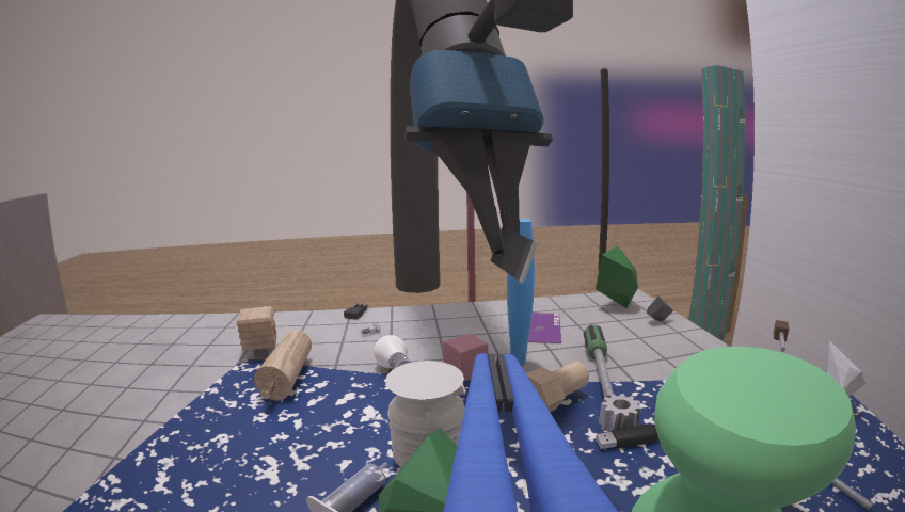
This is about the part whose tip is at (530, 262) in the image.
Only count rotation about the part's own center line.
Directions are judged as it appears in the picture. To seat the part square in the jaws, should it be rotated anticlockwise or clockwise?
anticlockwise
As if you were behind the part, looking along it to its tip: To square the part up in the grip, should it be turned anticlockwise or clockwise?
clockwise
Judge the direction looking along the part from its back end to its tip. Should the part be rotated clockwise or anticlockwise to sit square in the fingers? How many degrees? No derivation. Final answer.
clockwise, 17.9°
